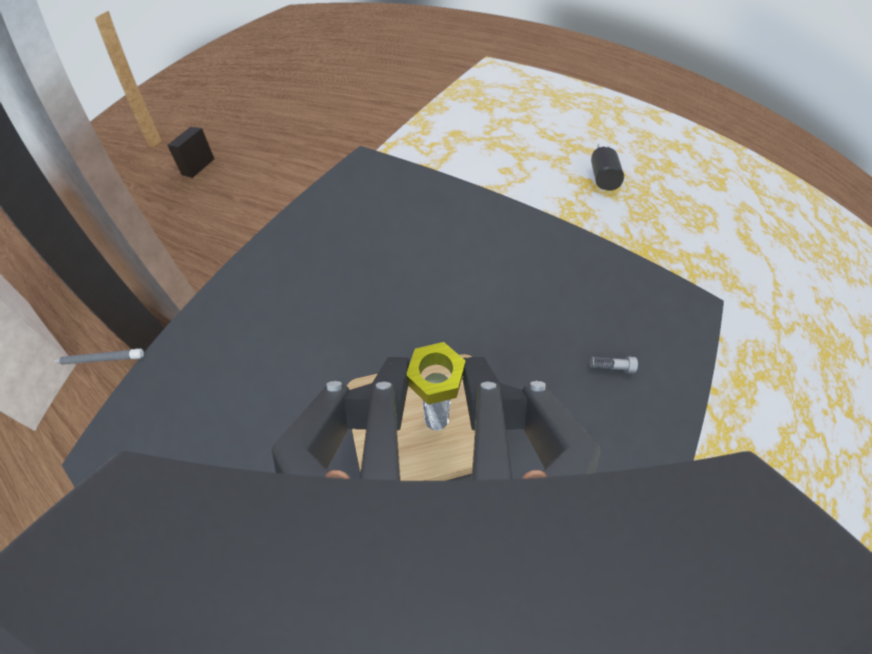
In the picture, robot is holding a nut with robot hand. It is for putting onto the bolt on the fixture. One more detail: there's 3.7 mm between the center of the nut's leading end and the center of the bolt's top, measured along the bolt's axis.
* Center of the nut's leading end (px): [436, 379]
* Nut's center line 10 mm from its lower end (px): [436, 367]
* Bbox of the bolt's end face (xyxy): [422, 372, 451, 399]
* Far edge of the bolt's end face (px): [436, 372]
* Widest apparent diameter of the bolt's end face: 29 px
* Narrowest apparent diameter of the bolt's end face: 27 px
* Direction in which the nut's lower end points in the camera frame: [0.00, 0.53, 0.85]
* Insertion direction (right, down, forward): [0.00, 0.53, 0.85]
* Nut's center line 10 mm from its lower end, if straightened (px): [436, 367]
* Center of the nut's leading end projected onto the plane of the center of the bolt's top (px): [436, 383]

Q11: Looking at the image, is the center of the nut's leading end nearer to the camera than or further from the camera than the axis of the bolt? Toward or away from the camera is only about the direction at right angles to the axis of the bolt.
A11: Further

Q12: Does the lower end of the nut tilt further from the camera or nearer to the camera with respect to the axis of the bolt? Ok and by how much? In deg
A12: 0.0°
